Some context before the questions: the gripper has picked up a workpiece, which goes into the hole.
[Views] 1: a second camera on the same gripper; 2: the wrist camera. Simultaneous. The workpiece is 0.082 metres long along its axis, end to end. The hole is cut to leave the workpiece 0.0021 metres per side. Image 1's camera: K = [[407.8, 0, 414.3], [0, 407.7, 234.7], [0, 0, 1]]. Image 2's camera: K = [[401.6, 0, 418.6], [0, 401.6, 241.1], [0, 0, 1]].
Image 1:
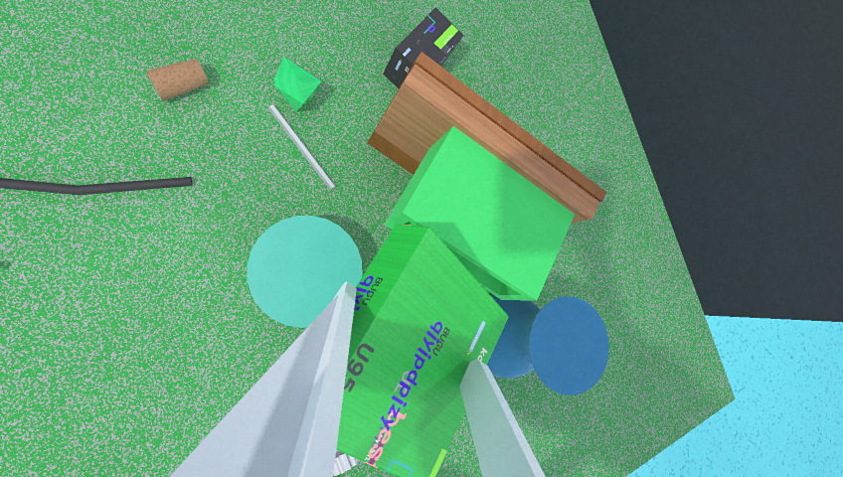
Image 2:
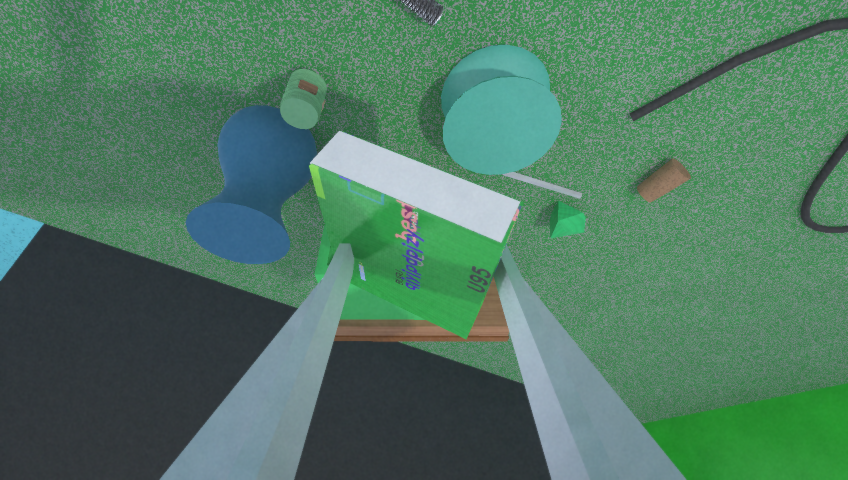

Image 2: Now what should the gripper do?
Tilt the workpiece's tail end 2.1 degrees left and 4.7 degrees away from the camera, pivoting on its leading end. Roll it 26.2 degrees counterclockwise, as seen from its tail end. Shift the workpiece 7.7 mm left and 40.3 mm away from the camera. Then slide it straight in.
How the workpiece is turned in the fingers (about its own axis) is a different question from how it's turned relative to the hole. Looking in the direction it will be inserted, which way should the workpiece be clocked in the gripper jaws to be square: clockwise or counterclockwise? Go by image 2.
Counterclockwise
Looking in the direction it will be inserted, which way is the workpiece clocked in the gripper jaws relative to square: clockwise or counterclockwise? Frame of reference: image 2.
Clockwise
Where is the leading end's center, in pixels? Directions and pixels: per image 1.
(456, 272)
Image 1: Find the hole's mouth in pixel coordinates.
(457, 261)
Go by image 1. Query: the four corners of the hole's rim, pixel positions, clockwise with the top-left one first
(395, 228), (408, 221), (521, 294), (498, 294)
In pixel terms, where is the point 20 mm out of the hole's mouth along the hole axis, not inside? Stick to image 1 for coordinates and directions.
(441, 292)
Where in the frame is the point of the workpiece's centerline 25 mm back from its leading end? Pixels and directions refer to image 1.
(430, 321)
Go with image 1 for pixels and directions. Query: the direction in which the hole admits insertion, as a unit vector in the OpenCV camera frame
[0.47, -0.84, 0.28]
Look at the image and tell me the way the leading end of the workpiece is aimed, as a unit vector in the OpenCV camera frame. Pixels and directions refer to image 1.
[0.48, -0.80, 0.36]
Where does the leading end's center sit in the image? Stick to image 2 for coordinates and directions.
(409, 291)
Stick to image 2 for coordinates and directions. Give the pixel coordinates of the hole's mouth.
(392, 248)
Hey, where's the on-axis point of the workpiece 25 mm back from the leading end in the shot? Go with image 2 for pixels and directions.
(410, 267)
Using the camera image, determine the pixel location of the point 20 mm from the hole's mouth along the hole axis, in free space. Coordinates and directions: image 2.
(389, 227)
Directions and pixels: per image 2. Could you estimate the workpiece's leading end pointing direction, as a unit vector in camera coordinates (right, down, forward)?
[-0.04, 0.55, 0.84]
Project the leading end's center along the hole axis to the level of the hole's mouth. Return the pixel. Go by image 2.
(410, 307)
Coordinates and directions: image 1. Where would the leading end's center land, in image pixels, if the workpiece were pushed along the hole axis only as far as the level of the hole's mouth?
(472, 241)
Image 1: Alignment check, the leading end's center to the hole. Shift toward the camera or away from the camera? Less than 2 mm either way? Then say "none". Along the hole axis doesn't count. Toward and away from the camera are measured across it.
Away
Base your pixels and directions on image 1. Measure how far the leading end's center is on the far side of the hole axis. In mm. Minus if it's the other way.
-41.0
